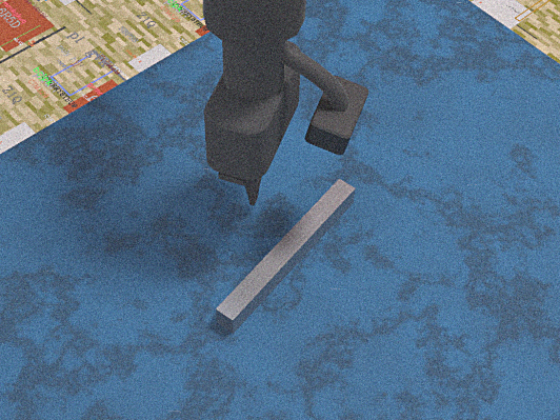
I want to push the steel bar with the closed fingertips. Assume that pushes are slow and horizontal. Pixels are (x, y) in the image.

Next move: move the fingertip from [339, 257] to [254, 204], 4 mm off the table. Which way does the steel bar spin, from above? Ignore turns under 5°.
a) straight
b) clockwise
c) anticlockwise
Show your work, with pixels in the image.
In the image, it goes mostly left.
The center of mass is at [288, 253].
The push's line passes above the center of mass.
Pushing left, above the center of mass, turns it counterclockwise.
Answer: c
